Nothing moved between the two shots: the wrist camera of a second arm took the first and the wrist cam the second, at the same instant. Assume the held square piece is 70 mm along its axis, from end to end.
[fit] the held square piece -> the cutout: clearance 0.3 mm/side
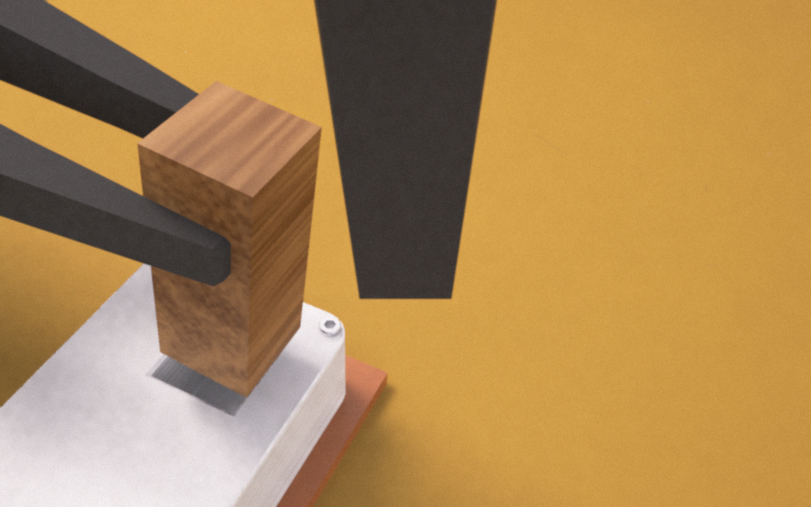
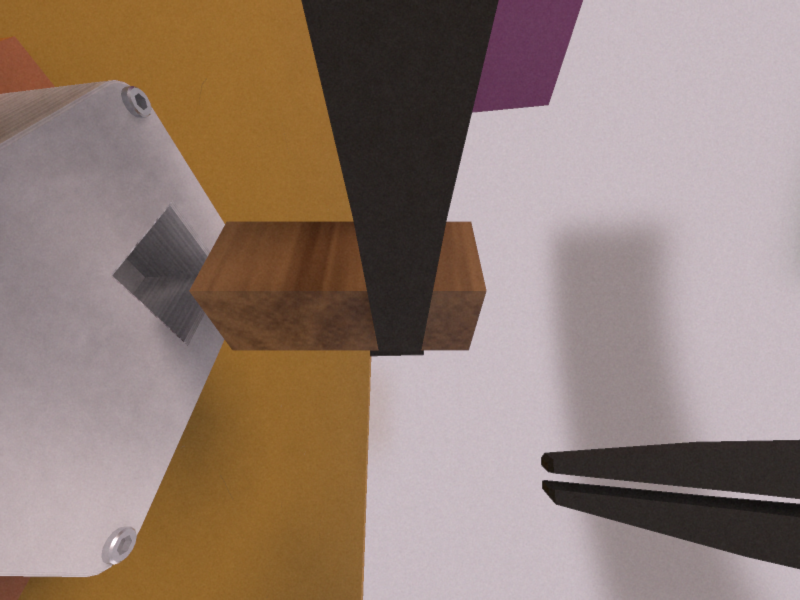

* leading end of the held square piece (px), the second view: [229, 287]
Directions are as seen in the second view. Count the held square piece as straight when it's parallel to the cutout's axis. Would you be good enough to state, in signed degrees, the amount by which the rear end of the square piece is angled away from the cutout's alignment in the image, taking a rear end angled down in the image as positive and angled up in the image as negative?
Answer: +3°
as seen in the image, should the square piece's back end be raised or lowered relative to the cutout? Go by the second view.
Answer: it should be raised.
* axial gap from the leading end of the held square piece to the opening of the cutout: 11.8 mm
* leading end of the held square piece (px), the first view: [232, 339]
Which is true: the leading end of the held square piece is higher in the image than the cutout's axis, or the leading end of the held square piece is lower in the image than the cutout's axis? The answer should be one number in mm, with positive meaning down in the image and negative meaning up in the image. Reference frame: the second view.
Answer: +4.4
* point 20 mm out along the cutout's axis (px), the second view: [247, 270]
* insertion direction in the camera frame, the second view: [-0.99, 0.04, 0.11]
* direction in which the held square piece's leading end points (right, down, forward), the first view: [-0.16, 0.68, 0.72]
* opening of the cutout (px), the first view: [219, 356]
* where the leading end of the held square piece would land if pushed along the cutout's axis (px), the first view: [237, 365]
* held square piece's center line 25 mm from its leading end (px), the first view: [232, 278]
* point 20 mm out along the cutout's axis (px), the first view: [210, 311]
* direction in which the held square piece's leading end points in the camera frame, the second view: [-1.00, 0.00, 0.00]
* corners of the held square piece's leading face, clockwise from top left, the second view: [226, 221], [256, 284], [232, 350], [189, 290]
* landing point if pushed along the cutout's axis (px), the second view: [192, 288]
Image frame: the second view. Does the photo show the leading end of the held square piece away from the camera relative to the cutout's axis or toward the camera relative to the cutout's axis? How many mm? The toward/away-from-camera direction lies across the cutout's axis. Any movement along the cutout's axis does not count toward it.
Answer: 4.0 mm away
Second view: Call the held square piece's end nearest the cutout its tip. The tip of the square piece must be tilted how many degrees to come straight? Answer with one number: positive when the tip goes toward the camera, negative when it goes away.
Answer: -6°
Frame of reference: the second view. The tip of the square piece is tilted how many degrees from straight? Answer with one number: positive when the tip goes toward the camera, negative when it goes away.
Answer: +6°
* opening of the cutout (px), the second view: [180, 274]
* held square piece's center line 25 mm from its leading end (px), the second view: [315, 287]
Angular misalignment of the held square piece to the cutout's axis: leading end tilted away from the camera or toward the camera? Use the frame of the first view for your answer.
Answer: away
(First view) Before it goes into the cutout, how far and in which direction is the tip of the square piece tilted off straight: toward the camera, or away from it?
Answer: 3° away from the camera
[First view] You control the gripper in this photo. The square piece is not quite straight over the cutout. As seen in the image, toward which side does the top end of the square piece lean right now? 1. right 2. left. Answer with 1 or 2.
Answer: 1
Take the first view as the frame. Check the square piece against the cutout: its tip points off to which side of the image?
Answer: Left
